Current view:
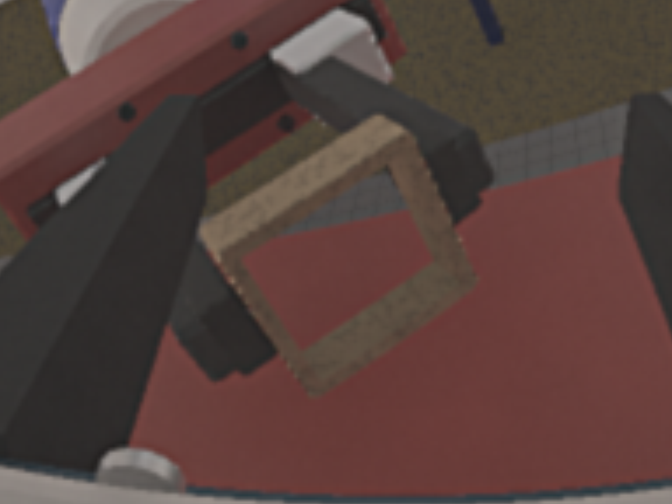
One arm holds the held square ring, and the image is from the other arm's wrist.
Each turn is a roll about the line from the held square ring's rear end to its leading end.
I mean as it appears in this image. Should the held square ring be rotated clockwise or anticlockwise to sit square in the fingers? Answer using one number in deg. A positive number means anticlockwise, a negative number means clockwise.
2
